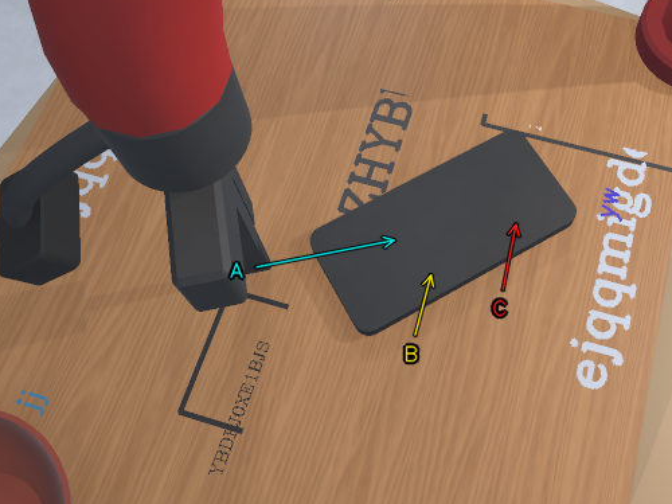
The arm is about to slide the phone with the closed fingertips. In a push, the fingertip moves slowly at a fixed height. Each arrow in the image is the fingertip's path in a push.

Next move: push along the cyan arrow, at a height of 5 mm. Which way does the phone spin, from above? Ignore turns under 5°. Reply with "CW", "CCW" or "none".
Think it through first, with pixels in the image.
The push goes from [256, 267] to [394, 240].
In the image, it goes mostly right.
The center of mass is at [443, 227].
The push's line passes through the center of mass.
Pushing right, through the center of mass, slides it with almost no turn.
Answer: none
